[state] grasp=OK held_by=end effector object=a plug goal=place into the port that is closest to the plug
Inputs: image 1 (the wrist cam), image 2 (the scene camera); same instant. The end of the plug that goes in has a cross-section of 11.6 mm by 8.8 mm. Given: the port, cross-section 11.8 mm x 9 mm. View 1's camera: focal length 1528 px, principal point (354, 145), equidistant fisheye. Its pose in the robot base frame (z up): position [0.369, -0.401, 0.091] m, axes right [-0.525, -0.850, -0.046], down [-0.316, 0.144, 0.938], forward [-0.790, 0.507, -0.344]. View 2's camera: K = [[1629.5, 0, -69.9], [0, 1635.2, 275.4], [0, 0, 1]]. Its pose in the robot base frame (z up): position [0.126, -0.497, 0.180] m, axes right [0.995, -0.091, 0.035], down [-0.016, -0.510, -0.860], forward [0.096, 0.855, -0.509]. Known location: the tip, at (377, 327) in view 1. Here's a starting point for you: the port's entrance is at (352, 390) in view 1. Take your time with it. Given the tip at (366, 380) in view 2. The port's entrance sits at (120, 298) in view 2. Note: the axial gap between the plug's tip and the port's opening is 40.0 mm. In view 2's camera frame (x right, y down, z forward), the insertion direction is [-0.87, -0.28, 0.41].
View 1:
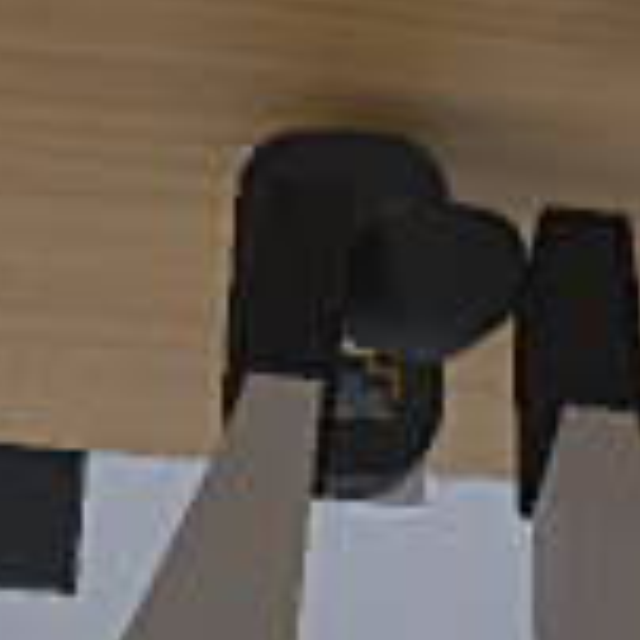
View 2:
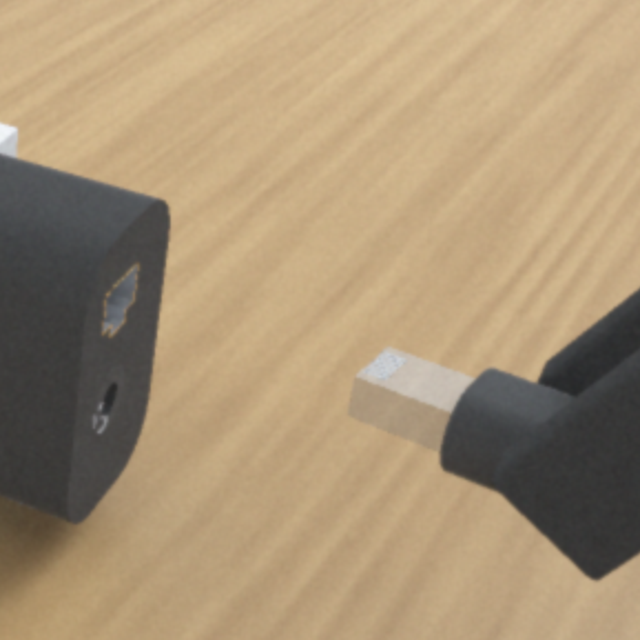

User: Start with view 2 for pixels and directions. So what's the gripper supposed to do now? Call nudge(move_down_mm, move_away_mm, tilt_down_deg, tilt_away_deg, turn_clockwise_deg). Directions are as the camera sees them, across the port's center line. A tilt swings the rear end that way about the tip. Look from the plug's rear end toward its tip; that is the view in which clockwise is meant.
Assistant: nudge(-0.6, 0.4, -3, 7, -3)
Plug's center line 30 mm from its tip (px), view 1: (437, 271)
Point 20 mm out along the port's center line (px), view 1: (361, 363)
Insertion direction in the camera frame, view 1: [-0.06, 0.34, 0.94]
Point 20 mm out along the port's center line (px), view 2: (240, 335)
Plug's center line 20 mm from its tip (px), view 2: (499, 430)
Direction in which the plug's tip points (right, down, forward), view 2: [-0.79, -0.32, 0.52]
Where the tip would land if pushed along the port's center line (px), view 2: (118, 301)
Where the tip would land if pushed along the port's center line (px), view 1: (357, 389)
